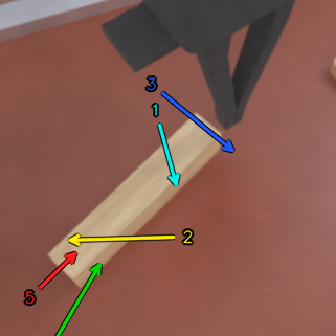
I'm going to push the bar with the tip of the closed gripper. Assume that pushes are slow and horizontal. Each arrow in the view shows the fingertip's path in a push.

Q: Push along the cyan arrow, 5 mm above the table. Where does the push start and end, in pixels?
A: From (159, 124) to (176, 184)

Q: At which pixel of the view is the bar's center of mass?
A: (140, 198)

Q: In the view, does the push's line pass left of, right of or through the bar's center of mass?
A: Right of it

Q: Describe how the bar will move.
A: It slides, and turns clockwise by about 20° (seen from above).
